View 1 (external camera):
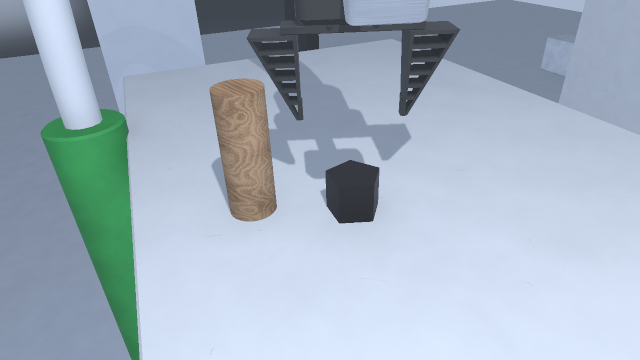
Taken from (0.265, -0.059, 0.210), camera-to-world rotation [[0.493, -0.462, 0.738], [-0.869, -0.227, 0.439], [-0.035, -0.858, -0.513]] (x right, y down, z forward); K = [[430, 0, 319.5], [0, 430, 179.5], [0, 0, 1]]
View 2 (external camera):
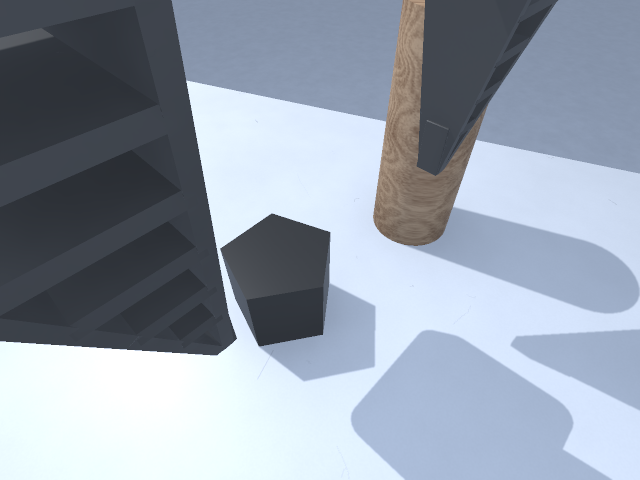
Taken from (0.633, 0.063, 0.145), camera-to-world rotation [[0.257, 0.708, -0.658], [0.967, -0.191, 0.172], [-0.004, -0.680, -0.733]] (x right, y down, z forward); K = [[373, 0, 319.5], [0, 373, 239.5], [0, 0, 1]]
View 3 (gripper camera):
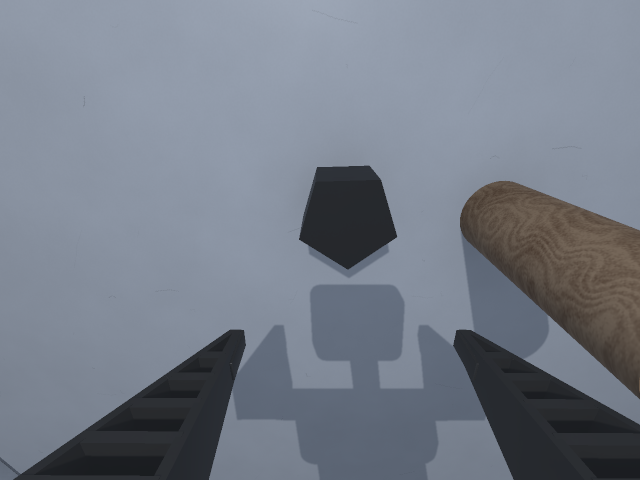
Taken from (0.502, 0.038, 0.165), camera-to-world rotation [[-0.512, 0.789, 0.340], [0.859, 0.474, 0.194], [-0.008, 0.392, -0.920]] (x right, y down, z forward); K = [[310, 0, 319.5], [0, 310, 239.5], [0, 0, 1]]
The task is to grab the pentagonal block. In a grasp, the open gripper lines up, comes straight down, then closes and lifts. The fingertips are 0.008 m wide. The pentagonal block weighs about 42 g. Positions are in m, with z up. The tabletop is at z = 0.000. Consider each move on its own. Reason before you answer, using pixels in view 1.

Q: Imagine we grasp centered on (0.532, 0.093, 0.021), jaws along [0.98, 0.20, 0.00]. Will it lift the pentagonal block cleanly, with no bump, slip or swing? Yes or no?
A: Open fingertips: (313, 211) and (341, 162)
Their height above the table: 0.021 m
Way in: clear.
The fingers overlap it by 0.014 m from their tips.
They only catch its edge, so the first finger pushes it aside.
Answer: No

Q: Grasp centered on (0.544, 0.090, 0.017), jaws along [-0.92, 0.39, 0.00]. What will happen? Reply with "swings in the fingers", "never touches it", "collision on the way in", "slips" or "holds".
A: Open fingertips: (300, 200) and (371, 168)
Their height above the table: 0.017 m
Way in: clear.
The fingers overlap it by 0.019 m from their tips.
Width at the pads: 0.029 m
Once gripped, the pads press on it about 20° from head-on.
Weight: about 42 g
Center of mass: (353, 191), 0.018 m horizontally from the middle of where it's gripped
The pads can hold that.
Answer: holds

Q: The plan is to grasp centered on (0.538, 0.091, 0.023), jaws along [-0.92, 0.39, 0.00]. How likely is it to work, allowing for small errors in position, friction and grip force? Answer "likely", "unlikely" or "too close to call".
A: Open fingertips: (294, 197) and (368, 164)
Their height above the table: 0.023 m
Way in: clear.
The fingers overlap it by 0.012 m from their tips.
Width at the pads: 0.029 m
Once gripped, the pads press on it about 20° from head-on.
Weight: about 42 g
Center of mass: (353, 191), 0.018 m horizontally from the middle of where it's gripped
The pads can hold that.
Answer: likely

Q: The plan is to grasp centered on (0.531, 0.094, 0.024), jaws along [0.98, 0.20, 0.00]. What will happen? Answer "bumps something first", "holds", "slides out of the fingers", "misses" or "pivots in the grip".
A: Open fingertips: (311, 208) and (339, 159)
Their height above the table: 0.024 m
Way in: clear.
The fingers overlap it by 0.011 m from their tips.
They meet a corner or a slope.
That's too steep for friction to hold.
Answer: slides out of the fingers
